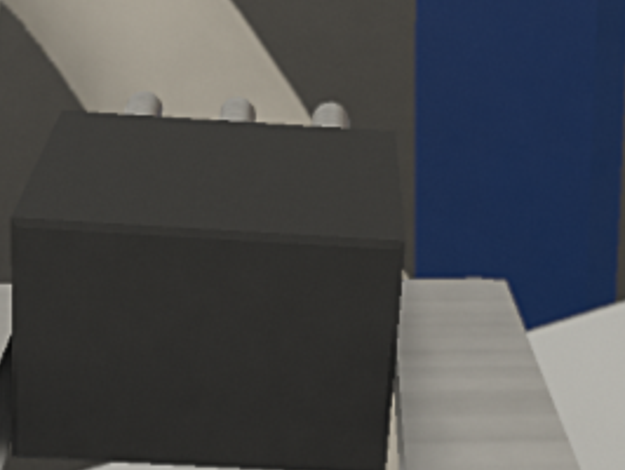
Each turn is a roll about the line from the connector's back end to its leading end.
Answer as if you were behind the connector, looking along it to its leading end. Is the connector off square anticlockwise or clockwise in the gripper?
clockwise
